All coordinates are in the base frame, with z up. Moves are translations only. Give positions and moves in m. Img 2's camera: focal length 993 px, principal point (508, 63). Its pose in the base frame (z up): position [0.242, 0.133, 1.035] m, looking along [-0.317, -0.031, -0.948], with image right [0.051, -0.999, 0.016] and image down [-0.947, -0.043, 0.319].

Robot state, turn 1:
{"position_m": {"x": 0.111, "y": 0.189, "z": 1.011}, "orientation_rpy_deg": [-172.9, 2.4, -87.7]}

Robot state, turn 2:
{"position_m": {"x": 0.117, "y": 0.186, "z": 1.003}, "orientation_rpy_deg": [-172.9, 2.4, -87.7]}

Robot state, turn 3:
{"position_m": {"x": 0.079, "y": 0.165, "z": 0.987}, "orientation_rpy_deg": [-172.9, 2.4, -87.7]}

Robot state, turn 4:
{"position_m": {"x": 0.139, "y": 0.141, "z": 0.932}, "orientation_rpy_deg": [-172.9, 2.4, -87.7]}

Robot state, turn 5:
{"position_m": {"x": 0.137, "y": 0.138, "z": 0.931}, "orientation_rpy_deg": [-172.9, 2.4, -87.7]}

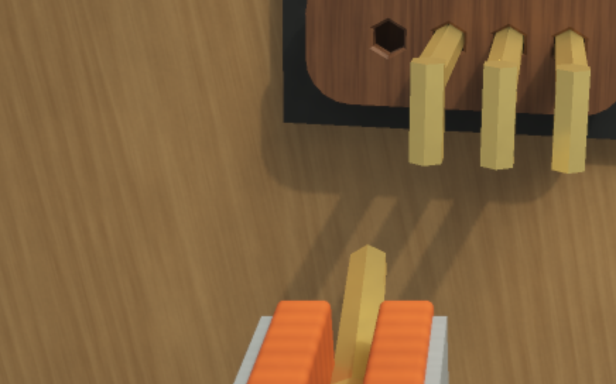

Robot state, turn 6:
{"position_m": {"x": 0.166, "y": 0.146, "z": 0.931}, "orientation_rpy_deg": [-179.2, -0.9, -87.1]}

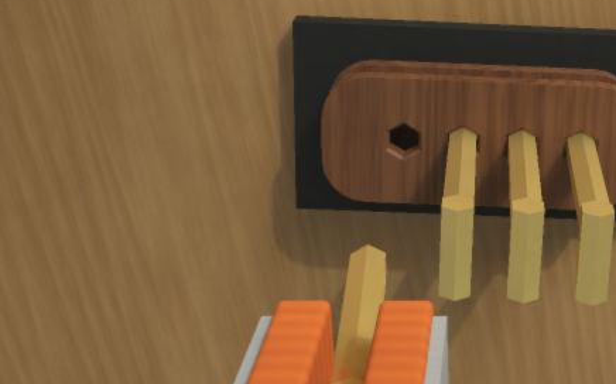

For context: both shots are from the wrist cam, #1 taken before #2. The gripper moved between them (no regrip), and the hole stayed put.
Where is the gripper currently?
{"x": 0.166, "y": 0.146, "z": 0.931}
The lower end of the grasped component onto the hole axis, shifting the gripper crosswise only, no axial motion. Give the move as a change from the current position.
{"x": 0.001, "y": -0.001, "z": 0.000}
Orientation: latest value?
[-179.2, -0.9, -87.1]
